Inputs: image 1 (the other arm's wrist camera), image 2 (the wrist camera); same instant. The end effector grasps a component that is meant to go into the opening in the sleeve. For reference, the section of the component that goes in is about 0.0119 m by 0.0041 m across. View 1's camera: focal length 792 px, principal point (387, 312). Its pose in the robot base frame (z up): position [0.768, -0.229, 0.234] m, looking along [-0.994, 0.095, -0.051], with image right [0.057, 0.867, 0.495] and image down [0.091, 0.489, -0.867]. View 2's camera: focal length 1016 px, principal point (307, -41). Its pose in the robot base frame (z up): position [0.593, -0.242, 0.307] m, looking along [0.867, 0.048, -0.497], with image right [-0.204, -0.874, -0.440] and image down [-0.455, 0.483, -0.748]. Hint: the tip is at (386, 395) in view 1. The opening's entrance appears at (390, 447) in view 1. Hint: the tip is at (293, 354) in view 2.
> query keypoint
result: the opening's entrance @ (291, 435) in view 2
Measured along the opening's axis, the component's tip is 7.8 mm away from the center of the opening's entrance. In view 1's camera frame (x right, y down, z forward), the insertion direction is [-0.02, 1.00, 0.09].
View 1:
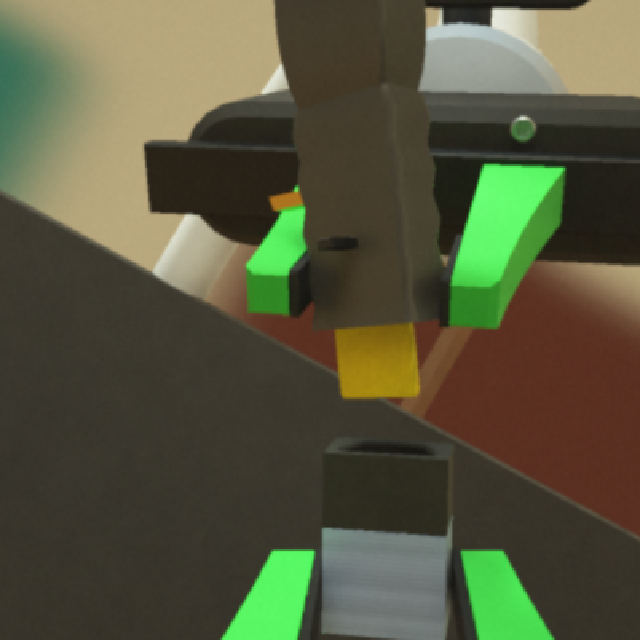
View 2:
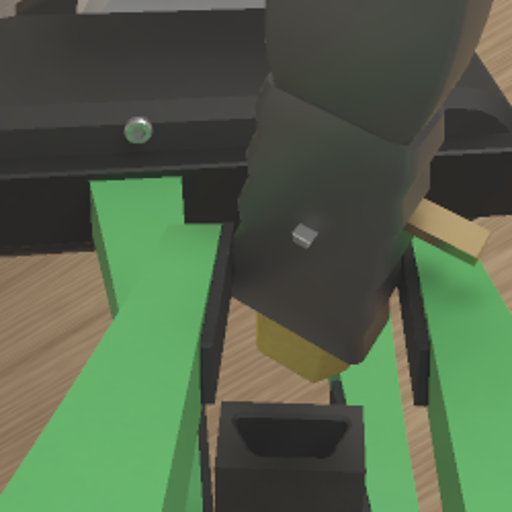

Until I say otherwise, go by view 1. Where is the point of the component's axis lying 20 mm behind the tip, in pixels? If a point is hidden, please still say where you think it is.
(370, 236)
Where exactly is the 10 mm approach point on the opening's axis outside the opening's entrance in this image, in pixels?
(391, 372)
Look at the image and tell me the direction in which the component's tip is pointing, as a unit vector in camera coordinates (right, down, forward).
[0.10, 1.00, 0.00]
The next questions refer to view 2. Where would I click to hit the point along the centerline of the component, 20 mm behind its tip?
(324, 224)
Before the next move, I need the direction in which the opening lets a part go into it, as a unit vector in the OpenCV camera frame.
[-0.04, 0.89, 0.46]
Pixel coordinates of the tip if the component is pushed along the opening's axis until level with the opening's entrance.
(291, 403)
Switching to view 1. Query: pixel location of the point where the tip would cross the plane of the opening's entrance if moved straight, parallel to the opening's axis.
(385, 456)
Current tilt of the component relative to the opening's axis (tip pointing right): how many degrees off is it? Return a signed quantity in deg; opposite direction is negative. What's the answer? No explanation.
7
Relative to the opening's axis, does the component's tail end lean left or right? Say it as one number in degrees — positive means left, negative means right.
7
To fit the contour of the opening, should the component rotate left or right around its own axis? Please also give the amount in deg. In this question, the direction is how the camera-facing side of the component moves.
28 degrees right
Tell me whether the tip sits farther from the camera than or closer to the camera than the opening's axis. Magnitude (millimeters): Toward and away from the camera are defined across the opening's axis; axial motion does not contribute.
4.1 mm closer
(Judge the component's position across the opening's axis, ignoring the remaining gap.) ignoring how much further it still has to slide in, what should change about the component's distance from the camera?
make it farther
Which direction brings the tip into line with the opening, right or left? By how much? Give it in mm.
0.6 mm right
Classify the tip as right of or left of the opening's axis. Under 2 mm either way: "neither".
neither
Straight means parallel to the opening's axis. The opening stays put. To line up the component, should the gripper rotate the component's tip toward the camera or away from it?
Rotate the tip 5° away from the camera.
